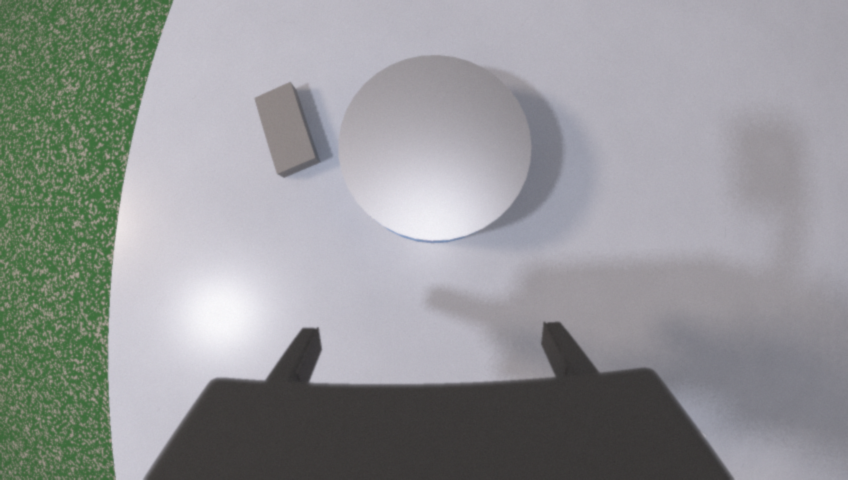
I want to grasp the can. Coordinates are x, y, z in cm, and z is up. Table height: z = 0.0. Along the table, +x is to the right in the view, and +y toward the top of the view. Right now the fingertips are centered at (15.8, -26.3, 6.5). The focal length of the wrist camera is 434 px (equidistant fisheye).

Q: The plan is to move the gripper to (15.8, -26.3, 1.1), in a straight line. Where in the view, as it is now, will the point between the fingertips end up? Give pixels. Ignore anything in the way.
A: (430, 317)

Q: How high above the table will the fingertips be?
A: 1.1 cm

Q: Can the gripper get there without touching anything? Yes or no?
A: Yes
